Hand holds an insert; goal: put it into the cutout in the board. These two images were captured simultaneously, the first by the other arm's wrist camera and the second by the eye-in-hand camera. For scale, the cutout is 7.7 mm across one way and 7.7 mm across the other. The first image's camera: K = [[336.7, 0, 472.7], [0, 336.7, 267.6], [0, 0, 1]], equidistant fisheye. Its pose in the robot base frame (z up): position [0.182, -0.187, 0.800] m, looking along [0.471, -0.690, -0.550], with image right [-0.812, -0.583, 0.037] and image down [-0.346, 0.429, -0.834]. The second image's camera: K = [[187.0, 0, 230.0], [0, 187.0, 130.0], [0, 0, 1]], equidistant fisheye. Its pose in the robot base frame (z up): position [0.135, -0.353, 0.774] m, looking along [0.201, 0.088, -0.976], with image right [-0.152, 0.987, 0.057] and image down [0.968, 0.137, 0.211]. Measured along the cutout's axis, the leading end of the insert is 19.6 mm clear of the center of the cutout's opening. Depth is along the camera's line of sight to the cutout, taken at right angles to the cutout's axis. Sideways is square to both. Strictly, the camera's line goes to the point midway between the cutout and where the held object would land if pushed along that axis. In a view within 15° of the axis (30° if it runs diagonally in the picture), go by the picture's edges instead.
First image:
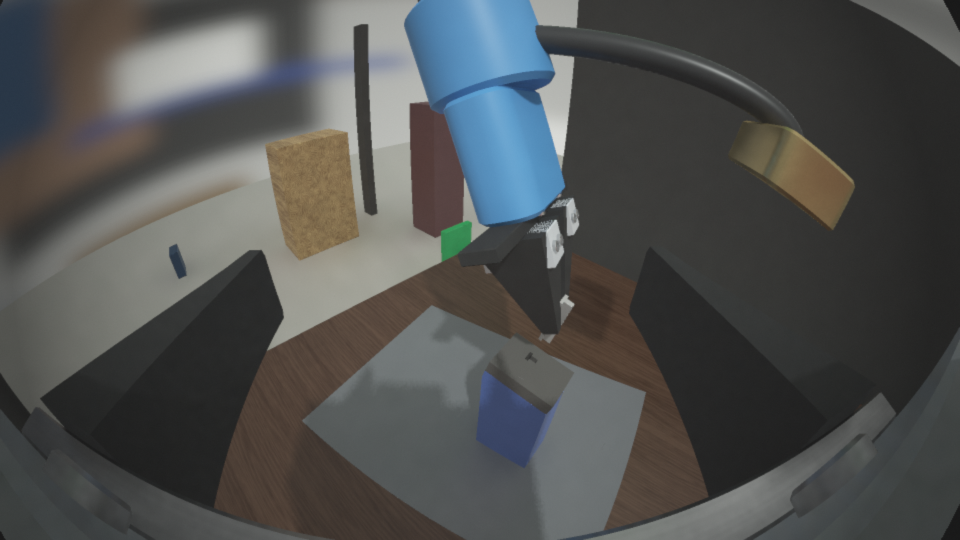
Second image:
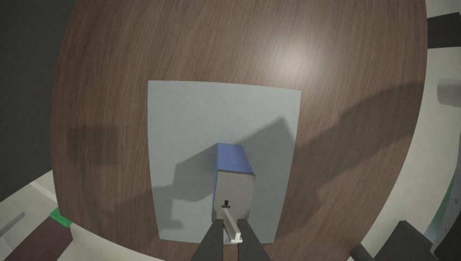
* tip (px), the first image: (545, 338)
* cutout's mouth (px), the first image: (532, 358)
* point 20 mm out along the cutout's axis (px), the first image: (543, 341)
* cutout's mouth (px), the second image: (226, 204)
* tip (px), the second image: (224, 212)
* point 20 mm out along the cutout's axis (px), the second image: (228, 213)
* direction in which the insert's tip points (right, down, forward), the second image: [-0.23, 0.00, 0.97]
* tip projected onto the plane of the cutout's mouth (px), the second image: (222, 203)
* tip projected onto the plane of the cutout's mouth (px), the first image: (534, 355)

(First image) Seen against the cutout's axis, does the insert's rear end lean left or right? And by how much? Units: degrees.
left, 1°

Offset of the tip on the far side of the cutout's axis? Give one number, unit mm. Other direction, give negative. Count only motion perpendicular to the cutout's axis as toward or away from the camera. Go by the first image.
3.2

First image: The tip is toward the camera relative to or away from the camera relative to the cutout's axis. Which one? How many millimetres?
away, 3.2 mm

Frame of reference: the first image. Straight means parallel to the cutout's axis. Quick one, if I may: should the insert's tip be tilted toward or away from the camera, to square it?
Toward

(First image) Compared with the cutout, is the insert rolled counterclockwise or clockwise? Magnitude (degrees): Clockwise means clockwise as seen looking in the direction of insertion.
Can't tell exactly from this view: probably between 9° clockwise and 20° counterclockwise. A closer look or another angle would help.
